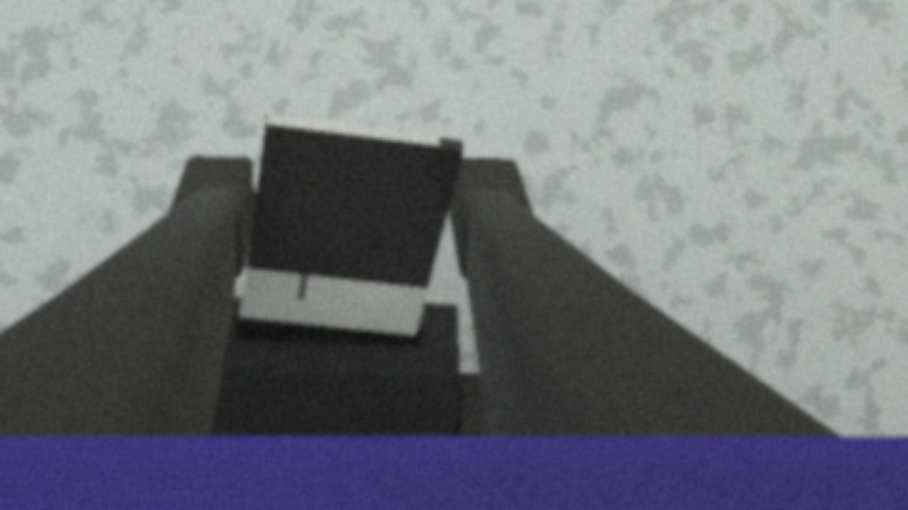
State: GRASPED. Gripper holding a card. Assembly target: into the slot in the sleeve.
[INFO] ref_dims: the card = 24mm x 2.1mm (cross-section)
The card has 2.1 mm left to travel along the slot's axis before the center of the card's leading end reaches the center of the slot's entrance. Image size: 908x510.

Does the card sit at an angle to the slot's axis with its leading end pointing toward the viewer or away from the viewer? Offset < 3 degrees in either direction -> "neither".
neither

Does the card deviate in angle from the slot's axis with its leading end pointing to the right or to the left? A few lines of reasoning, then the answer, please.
Leading end at (328, 321)
30 mm back along its center line: (363, 145)
If it were straight, that would be at (327, 143)
The difference has a component of 36.0 px to the right
At about 8.32 px/mm, that's 36.0 / 8.32 = 4.3 mm
Its tail end leans asin(4.3 / 30) = 8° that way, so its leading end points to the left
Answer: Left

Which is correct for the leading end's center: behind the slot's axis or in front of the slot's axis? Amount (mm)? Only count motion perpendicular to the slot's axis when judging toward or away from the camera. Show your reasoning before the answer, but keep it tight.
Leading end at (328, 321), slot at (328, 332)
Gap along the axis ≈ 2.1 mm
Pushed straight in, it lands at (328, 332)
Its miss has a component of 0.1 px away from the viewer
Scale that way ≈ 5.23 px/mm
Offset = 0.1 / 5.23 = 0.0 mm
Answer: 0.0 mm

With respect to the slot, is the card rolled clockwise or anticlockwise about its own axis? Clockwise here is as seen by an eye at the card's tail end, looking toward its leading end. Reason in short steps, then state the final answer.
Across its leading end, its midline runs from (240, 311) to (415, 330)
Matched to the slot, that would run from (240, 309) to (415, 333)
So it's rolled about 3° anticlockwise
Answer: Anticlockwise
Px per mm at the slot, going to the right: 7.3
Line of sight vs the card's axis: 46 degrees
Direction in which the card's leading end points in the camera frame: [-0.17, 0.78, 0.61]
